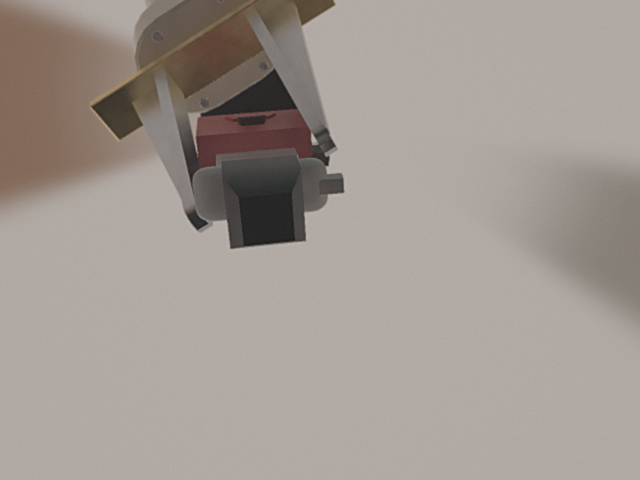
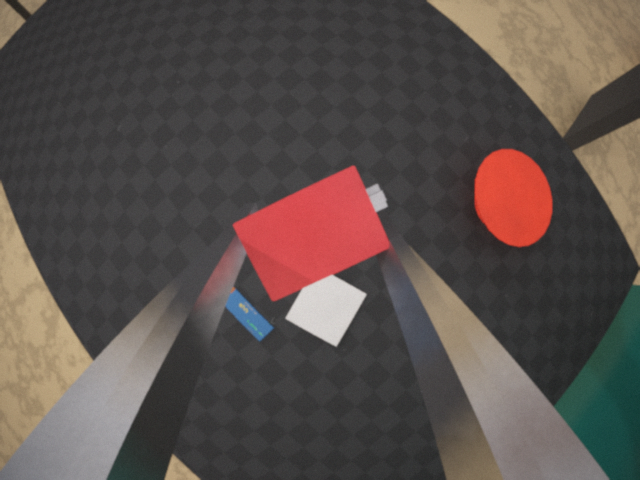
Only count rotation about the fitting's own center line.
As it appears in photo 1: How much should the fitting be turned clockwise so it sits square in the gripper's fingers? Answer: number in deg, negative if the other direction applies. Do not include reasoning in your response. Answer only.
-27.2
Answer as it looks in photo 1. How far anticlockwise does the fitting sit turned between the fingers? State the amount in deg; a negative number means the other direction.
-27.2
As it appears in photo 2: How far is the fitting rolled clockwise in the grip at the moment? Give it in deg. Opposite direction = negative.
-27.2
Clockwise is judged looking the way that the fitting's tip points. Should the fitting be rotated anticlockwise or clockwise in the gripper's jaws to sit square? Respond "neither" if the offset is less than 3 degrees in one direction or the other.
clockwise
